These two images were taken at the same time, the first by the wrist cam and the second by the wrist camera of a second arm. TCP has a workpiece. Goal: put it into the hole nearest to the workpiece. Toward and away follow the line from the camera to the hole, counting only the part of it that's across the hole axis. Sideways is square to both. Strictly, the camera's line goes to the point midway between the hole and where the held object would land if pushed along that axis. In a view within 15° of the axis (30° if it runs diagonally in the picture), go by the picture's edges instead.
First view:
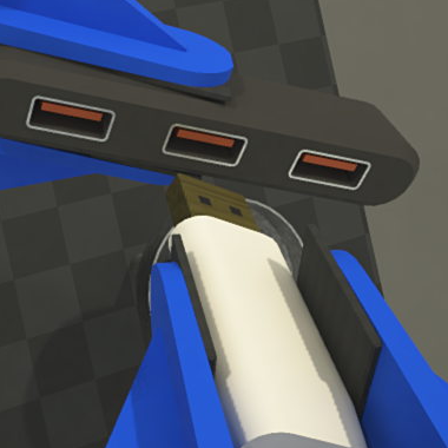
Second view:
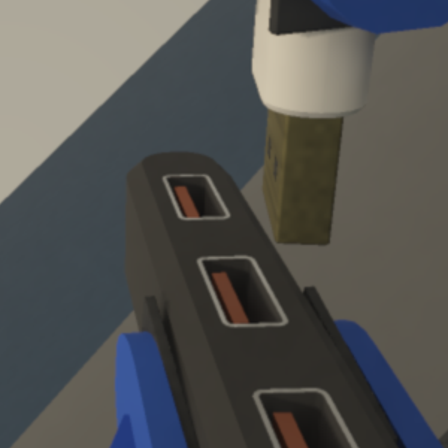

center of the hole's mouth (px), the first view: (204, 145)
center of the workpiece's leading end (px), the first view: (204, 194)
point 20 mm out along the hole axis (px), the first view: (237, 223)
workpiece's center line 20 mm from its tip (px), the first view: (238, 285)
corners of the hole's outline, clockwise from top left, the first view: (173, 125), (246, 139), (234, 164), (163, 151)
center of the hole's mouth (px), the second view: (239, 289)
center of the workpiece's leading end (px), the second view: (293, 216)
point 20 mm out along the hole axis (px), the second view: (253, 86)
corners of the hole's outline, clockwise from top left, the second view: (200, 259), (249, 258), (284, 323), (227, 324)
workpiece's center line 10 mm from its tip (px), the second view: (303, 112)
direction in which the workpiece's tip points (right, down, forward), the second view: [0.04, 0.93, 0.37]
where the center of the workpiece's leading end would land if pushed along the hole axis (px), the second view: (286, 289)
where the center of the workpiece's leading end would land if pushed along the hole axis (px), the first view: (194, 166)

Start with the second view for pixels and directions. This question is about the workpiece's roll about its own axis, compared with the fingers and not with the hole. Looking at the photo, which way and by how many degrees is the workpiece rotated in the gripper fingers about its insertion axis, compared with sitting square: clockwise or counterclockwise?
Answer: clockwise, 27°

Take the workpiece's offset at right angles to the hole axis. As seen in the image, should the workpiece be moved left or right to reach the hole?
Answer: Left

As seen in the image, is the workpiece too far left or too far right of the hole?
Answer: Too far right

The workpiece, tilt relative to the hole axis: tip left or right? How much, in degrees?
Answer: 0 deg

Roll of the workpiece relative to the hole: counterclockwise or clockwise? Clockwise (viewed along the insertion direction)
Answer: clockwise

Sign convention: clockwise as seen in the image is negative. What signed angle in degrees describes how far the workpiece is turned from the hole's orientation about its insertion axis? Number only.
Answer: -9

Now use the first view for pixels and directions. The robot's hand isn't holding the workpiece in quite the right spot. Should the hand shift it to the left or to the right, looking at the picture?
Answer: It should shift it to the right.

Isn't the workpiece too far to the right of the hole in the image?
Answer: No
